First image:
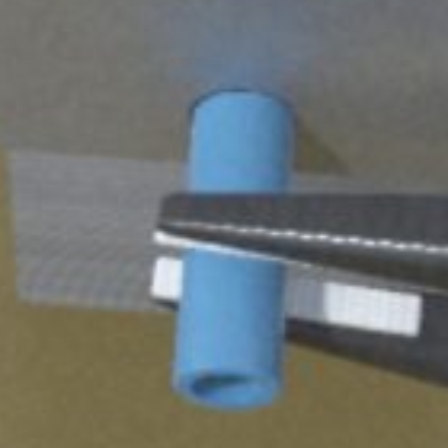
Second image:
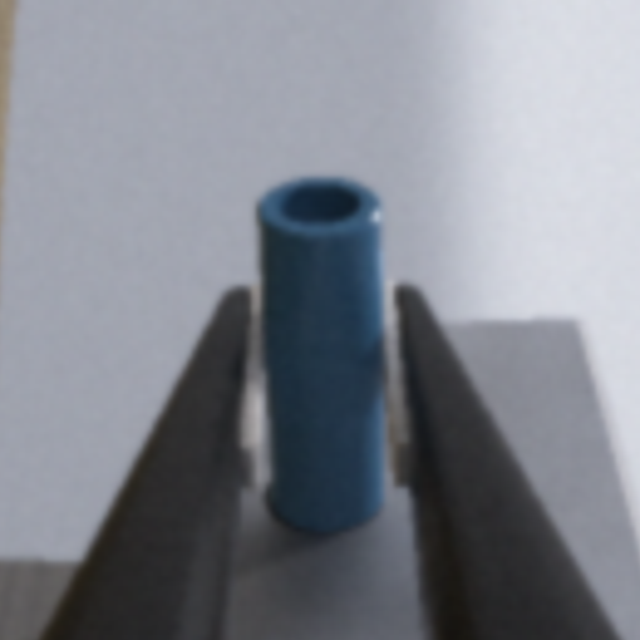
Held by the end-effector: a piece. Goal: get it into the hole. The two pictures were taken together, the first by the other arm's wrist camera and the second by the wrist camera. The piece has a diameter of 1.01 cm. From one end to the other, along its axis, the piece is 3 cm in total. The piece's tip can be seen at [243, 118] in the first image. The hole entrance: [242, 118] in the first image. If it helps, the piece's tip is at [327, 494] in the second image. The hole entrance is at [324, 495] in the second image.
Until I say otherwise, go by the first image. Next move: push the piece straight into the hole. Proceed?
Yes. It's lined up and straight, so guide it straight in.
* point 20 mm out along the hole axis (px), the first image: [231, 291]
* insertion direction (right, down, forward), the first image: [0.11, -0.86, 0.50]
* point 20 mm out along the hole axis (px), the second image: [319, 311]
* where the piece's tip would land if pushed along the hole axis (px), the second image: [327, 496]
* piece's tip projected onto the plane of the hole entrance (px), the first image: [243, 116]

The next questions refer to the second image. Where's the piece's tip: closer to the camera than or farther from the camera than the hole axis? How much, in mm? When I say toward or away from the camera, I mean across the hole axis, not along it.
closer, 0.1 mm
